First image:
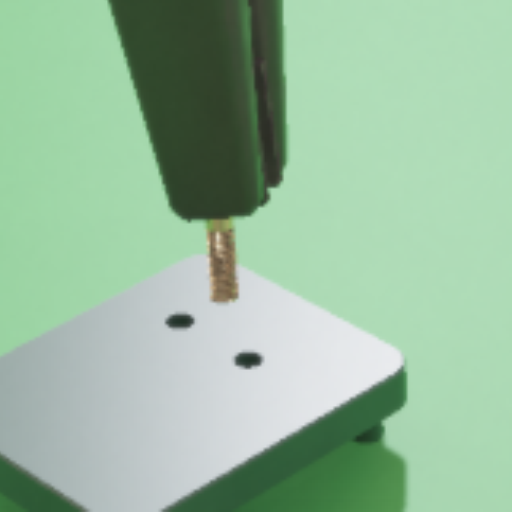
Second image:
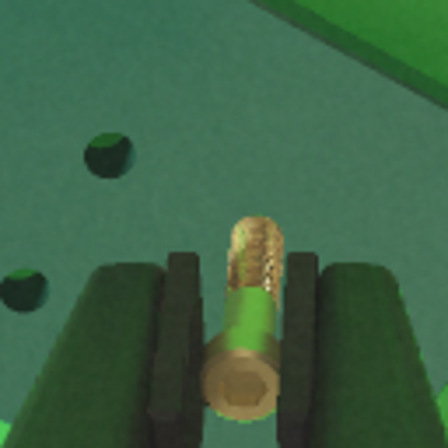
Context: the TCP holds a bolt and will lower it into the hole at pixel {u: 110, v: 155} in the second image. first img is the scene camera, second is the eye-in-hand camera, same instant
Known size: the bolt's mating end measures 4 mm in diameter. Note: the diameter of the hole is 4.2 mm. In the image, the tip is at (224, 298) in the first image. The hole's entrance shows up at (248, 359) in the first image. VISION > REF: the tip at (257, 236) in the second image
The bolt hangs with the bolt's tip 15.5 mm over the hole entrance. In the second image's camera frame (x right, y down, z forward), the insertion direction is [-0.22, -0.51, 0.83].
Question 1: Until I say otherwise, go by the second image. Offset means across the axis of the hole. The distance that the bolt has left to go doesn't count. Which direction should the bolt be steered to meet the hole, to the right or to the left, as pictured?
It should be steered to the left.
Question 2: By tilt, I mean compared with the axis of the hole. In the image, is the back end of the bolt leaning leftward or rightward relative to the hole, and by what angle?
Leftward, 13.5°
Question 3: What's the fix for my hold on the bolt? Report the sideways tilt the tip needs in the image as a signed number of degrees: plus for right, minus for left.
-13.5°
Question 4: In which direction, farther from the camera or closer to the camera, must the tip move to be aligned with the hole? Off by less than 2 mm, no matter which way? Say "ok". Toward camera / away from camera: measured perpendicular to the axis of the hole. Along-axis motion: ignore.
Closer
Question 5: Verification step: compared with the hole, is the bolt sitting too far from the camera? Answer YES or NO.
YES
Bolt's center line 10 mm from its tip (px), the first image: (219, 226)
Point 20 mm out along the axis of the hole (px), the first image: (242, 232)
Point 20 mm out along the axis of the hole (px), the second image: (141, 270)
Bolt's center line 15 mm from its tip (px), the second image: (246, 348)
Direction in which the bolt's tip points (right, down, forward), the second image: [0.00, -0.58, 0.81]
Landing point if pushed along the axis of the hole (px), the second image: (225, 150)
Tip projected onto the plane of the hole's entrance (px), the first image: (229, 398)
